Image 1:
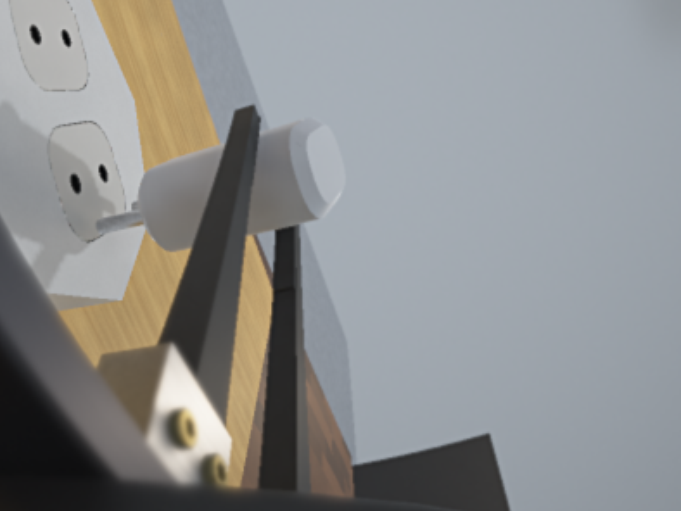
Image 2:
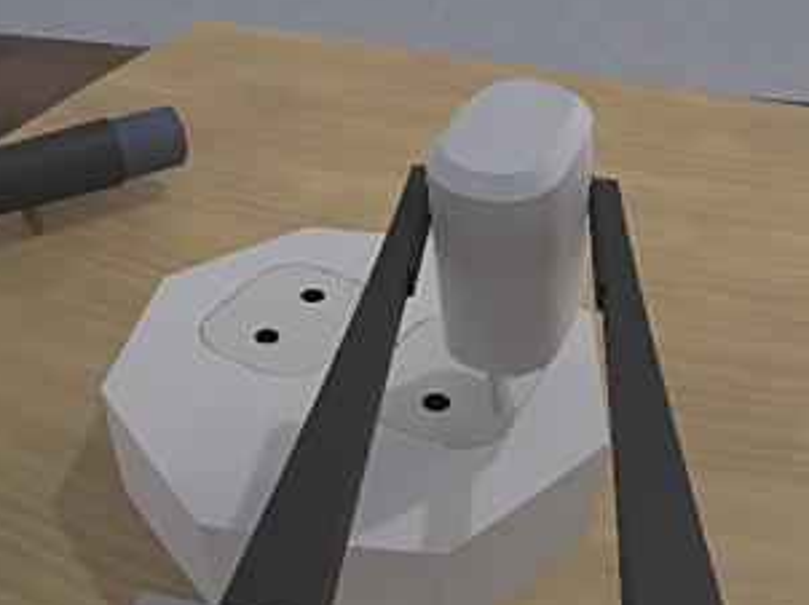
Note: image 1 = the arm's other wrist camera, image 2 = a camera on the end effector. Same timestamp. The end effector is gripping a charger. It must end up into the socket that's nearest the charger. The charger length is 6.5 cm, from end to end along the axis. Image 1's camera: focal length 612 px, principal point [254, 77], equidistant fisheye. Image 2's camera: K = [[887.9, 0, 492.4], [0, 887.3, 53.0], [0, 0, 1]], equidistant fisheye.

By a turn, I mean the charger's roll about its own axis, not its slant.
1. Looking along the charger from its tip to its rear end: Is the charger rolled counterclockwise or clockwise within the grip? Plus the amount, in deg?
counterclockwise, 18°
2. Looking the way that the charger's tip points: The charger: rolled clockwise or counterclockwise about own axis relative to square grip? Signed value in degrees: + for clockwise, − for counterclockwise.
18
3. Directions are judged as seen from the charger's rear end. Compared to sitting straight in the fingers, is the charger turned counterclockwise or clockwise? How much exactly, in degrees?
clockwise, 18°
